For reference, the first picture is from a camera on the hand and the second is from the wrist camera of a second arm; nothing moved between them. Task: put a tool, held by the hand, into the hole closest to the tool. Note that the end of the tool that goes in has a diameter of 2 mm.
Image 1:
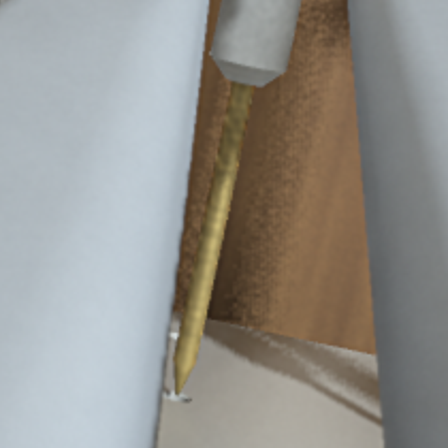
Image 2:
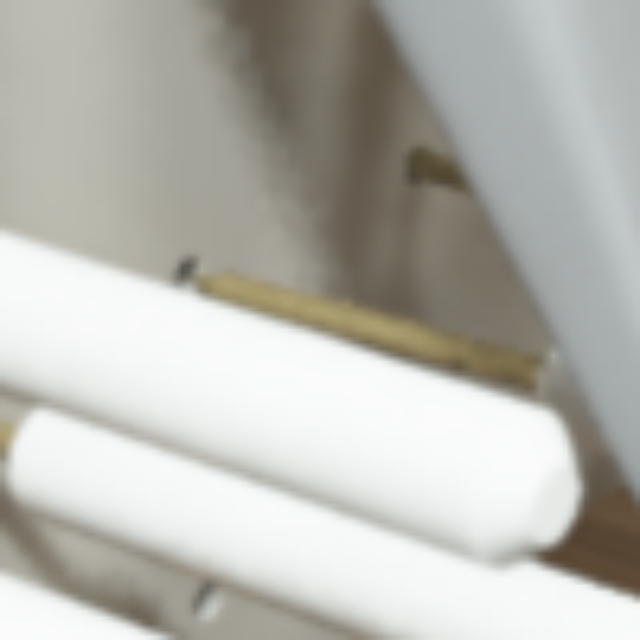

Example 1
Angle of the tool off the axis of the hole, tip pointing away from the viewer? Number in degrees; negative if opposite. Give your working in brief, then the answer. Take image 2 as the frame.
If it were straight, the tool would be seen about 52° from end-on
It's seen about 51° from end-on
Its back end leans 52 - 51 = 1° toward the viewer, so its tip points away from the viewer
=> 1
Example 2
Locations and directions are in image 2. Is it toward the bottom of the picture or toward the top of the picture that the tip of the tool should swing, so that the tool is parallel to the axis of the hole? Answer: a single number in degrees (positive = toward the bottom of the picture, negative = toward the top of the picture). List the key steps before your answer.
Tip at (190, 278)
20 mm back along its center line: (448, 349)
If it were straight, that would be at (448, 361)
The difference has a component of 11.7 px toward the top of the picture
At about 17.11 px/mm, that's 11.7 / 17.11 = 0.7 mm
Its back end leans asin(0.7 / 20) = 2° that way, so its tip points toward the bottom of the picture
=> -2
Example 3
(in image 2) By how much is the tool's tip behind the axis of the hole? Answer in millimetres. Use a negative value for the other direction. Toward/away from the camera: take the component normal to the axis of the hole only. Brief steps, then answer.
Image 2: tip at (190, 278), hole at (189, 278)
Image 1: tip at (177, 395), hole at (175, 396)
Let g be the gap along the axis, d the offset away from image 2's camera, and s the offset downward in image 2
s ≈ 0.0 mm
In image 2 it looks 0.1 mm out along the axis: 0.79 g + 0.62 d = 0.1
In image 1 it looks 0.1 mm across the axis (right is positive): -0.87 d + 0.49 s = 0.1
Solving: g = 0.2 mm, d = -0.1 mm
=> -0.1
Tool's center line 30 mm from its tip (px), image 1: (250, 54)
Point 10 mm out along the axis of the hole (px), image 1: (200, 281)
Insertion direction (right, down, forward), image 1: [-0.21, 0.98, -0.06]
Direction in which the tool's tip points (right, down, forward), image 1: [-0.21, 0.98, -0.02]
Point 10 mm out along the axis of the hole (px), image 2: (315, 318)
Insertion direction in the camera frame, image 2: [-0.81, -0.30, 0.50]
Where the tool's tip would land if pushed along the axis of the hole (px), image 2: (188, 277)
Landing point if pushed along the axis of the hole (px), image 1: (176, 396)
